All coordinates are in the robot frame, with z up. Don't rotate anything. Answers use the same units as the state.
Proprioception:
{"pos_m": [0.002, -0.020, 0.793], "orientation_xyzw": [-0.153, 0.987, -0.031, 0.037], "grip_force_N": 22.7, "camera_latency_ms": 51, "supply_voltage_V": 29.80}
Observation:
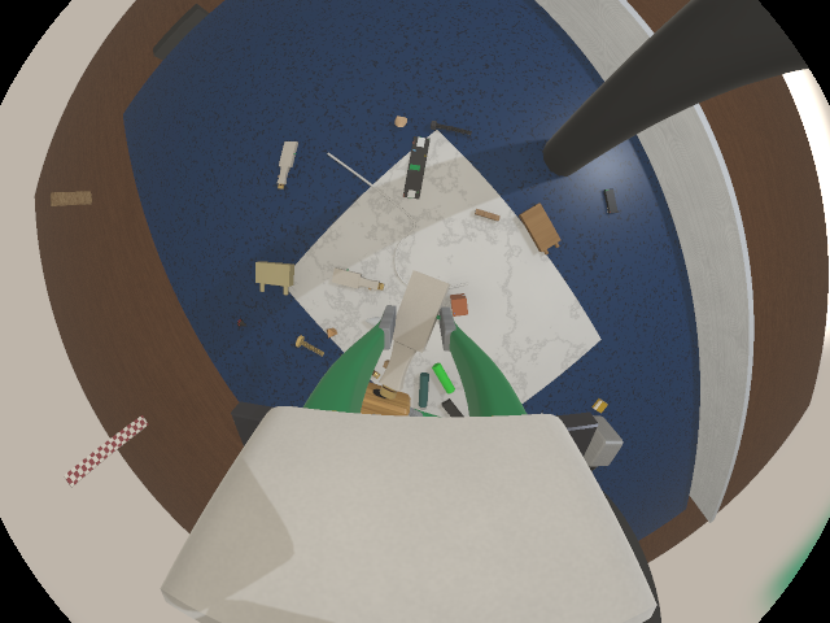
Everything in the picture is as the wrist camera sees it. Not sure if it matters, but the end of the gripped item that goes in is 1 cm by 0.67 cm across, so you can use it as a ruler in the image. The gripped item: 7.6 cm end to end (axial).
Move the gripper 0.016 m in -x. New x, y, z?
[-0.014, -0.020, 0.793]
